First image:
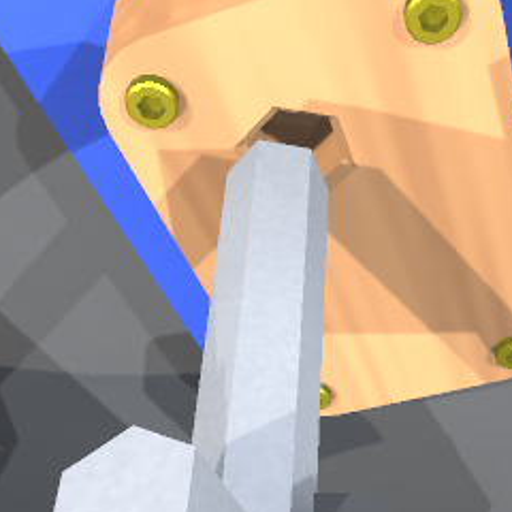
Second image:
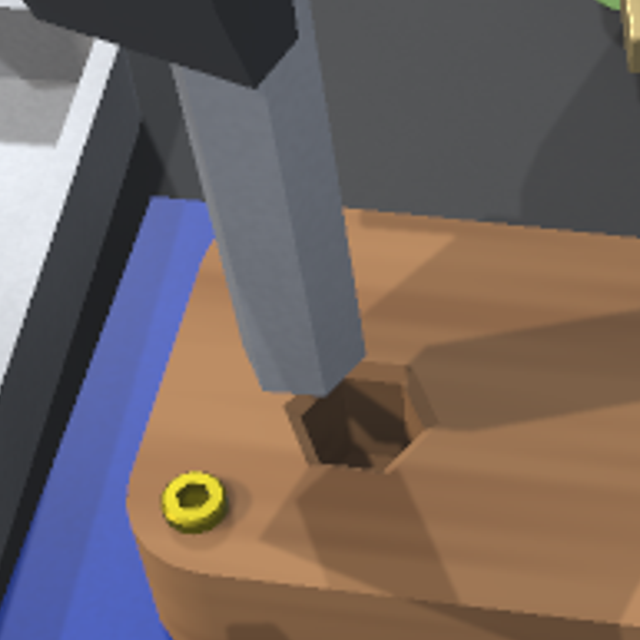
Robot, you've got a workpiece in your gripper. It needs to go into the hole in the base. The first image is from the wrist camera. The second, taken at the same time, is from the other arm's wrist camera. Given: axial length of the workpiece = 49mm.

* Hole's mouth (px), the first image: (295, 158)
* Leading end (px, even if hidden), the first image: (278, 177)
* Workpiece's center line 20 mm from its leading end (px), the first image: (264, 343)
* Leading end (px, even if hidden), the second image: (305, 354)
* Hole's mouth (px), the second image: (361, 414)
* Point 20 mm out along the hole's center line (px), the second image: (341, 232)
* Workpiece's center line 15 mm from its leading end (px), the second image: (276, 215)
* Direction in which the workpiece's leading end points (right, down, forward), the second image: [0.03, 0.58, 0.81]
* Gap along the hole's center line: 6.9 mm
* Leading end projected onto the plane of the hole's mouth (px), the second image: (313, 412)
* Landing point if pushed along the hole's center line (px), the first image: (279, 128)
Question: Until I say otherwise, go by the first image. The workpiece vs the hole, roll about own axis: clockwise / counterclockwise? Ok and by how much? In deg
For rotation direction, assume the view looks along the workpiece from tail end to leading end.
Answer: Counterclockwise, 1 degree
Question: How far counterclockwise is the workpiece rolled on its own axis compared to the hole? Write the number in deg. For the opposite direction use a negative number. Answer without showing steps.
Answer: 1
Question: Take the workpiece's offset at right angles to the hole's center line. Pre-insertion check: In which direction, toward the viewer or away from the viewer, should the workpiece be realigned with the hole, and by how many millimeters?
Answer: Away from the viewer, 3.3 mm
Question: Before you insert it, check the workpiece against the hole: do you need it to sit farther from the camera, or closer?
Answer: Farther
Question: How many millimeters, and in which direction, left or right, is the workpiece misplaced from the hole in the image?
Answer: 1.6 mm, left
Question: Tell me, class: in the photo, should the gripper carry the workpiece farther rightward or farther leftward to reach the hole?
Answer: It should carry it farther rightward.
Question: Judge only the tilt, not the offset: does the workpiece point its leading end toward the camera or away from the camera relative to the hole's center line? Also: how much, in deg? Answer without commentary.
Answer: Away, 1 degree
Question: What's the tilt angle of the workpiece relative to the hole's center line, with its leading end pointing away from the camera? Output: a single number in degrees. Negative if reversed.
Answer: 1
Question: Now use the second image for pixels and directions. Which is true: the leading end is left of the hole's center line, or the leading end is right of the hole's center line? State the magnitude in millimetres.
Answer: Left, 3.6 mm
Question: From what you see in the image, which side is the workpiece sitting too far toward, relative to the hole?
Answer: The left
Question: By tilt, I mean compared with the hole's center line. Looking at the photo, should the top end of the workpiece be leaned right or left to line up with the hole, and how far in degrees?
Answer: Right, 2°
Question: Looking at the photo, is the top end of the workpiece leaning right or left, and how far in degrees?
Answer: Left, 2°
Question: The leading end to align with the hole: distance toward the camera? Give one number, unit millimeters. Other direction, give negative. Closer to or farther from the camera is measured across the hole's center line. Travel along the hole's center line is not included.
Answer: 0.7
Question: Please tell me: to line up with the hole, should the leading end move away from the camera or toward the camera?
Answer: Toward
